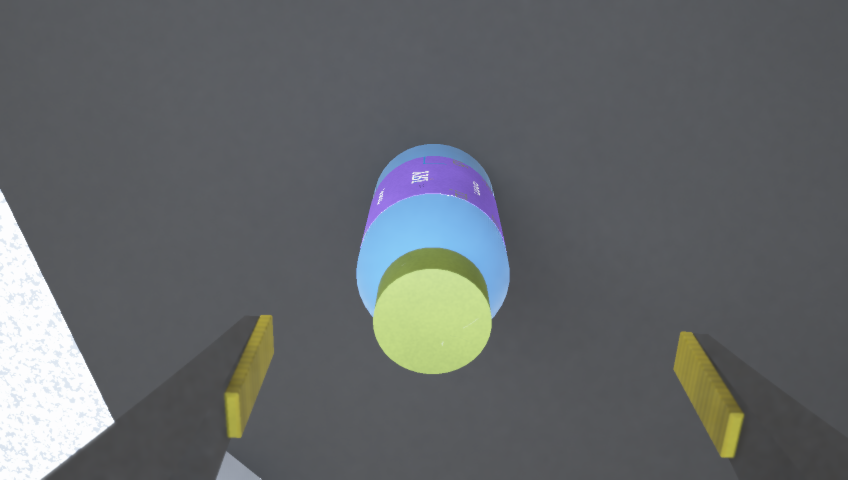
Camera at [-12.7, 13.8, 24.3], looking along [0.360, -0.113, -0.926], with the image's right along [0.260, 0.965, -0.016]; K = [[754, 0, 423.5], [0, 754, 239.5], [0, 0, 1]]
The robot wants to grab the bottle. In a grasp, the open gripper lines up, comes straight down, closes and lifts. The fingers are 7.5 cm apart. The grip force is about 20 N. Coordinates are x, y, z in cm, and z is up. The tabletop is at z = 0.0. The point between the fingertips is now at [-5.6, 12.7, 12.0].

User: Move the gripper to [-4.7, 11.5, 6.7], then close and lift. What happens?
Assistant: It's held firmly, and lifts cleanly.

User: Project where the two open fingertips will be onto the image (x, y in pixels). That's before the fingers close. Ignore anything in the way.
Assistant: [283, 272] and [574, 283]

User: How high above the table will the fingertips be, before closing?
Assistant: 6.7 cm
